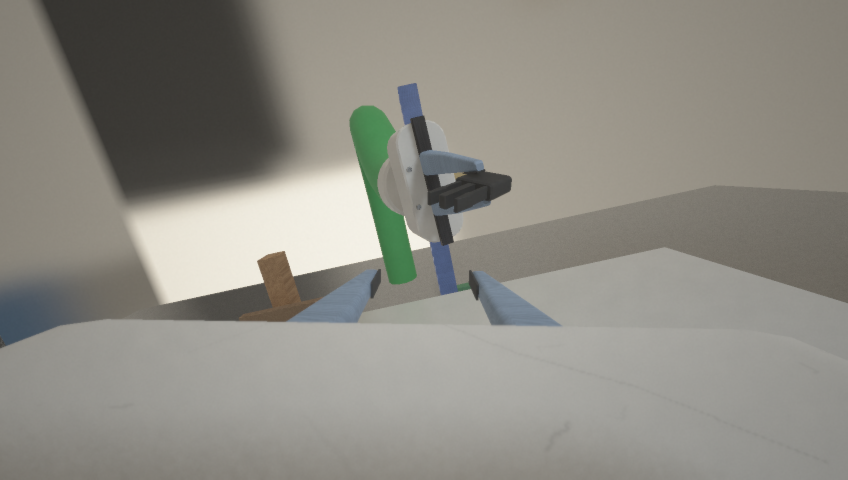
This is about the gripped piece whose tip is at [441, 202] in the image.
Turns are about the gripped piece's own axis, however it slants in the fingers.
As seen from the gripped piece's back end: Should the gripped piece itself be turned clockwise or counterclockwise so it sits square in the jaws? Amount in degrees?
clockwise, 17°
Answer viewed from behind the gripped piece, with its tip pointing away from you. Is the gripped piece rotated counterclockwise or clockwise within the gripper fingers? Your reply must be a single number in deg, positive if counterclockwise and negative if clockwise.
+17
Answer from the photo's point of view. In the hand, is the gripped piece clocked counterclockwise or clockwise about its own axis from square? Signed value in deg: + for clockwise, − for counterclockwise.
+17
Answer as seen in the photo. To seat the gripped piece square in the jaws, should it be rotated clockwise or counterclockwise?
counterclockwise
